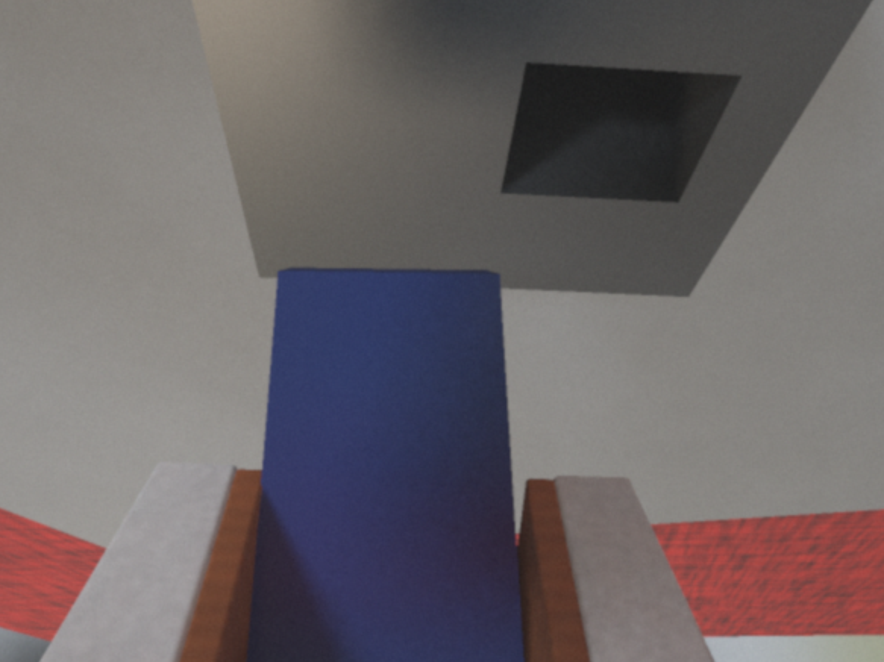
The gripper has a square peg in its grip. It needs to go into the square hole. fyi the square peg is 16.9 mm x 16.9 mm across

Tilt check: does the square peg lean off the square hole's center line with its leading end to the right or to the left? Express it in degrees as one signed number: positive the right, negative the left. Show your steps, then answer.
Leading end at (389, 315)
20 mm back along its center line: (387, 552)
If it were straight, that would be at (376, 552)
The difference has a component of 10.5 px to the right
At about 13.4 px/mm, that's 10.5 / 13.4 = 0.8 mm
Its back end leans asin(0.8 / 20) = 2° that way, so its leading end points to the left
Final answer: -2
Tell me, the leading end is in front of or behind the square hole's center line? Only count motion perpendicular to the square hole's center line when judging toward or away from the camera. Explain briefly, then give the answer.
Leading end at (389, 315), square hole at (610, 139)
Gap along the axis ≈ 20.2 mm
Pushed straight in, it lands at (399, 129)
Its miss has a component of 16.7 px toward the viewer
Scale that way ≈ 6.76 px/mm
Offset = 16.7 / 6.76 = 2.5 mm
Final answer: In front
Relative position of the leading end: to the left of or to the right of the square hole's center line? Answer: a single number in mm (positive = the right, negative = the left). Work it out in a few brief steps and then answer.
Leading end at (389, 315), square hole at (610, 139)
Gap along the axis ≈ 20.2 mm
Pushed straight in, it lands at (399, 129)
Its miss has a component of 210.7 px to the left
Scale that way ≈ 10.37 px/mm
Offset = 210.7 / 10.37 = 20.3 mm
Final answer: -20.3
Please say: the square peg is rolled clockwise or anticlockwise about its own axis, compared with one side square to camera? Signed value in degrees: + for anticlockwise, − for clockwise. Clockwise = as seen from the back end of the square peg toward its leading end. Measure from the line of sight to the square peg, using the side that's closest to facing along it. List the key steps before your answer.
Across its leading end, its midline runs from (299, 314) to (478, 315)
Square to the camera, that would run from (299, 314) to (478, 315)
So it's rolled about 0°
Final answer: 0
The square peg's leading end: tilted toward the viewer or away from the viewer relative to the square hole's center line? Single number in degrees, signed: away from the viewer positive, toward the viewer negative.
0
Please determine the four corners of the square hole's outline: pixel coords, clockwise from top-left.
(526, 62), (742, 75), (678, 202), (500, 193)
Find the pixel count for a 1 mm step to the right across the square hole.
10.4
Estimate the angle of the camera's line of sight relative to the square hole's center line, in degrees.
51
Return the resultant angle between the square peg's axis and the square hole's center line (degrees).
2
